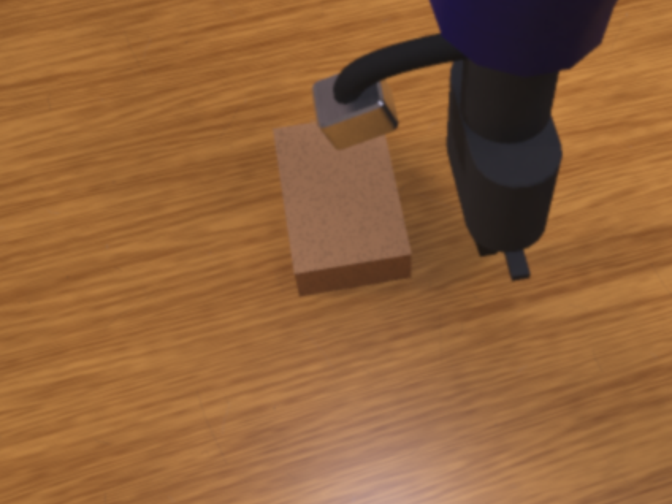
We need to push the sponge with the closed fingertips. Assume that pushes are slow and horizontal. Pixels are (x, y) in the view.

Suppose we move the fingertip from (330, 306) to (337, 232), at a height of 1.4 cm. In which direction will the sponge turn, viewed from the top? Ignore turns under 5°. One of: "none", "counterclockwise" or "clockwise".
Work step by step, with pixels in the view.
In the view, it goes mostly up.
The center of mass is at (341, 202).
The push's line passes through the center of mass.
Pushing up, through the center of mass, slides it with almost no turn.
Answer: none
